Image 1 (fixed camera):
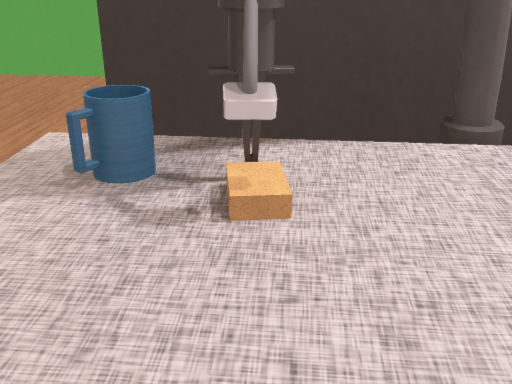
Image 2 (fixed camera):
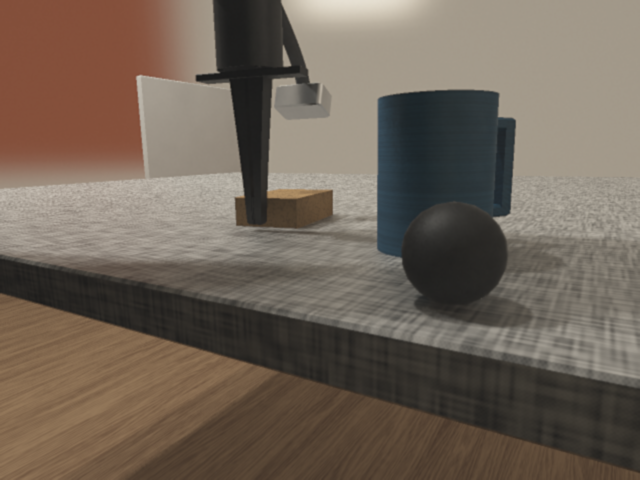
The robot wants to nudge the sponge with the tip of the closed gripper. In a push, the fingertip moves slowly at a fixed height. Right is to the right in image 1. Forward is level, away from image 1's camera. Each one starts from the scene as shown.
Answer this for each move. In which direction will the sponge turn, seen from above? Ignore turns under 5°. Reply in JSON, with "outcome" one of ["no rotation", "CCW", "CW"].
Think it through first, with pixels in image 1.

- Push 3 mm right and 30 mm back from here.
Center of mass: (256, 188)
Path: (251, 173) to (253, 183)
The line of the push goes through the center of mass.
That leaves almost no lever to turn it.
Answer: {"outcome": "no rotation"}

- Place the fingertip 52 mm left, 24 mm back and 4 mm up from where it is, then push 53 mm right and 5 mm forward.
Center of mass: (256, 188)
Path: (205, 177) to (251, 176)
Looking along the push, its line passes 46 mm left of the center of mass.
Pushing on the left turns it clockwise.
Answer: {"outcome": "CW"}

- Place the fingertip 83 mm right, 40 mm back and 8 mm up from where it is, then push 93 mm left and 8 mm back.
Center of mass: (256, 188)
Path: (324, 180) to (241, 182)
Looking along the push, its line passes 18 mm right of the center of mass.
Pushing on the right turns it counterclockwise.
Answer: {"outcome": "CCW"}

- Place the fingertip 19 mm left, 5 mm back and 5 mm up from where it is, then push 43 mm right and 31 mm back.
Center of mass: (256, 188)
Path: (235, 171) to (272, 181)
Looking along the push, its line passes 34 mm left of the center of mass.
Pushing on the left turns it clockwise.
Answer: {"outcome": "CW"}

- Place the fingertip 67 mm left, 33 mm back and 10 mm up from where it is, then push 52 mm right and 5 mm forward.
Center of mass: (256, 188)
Path: (191, 175) to (237, 174)
Looking along the push, its line passes 39 mm left of the center of mass.
Pushing on the left turns it clockwise.
Answer: {"outcome": "CW"}
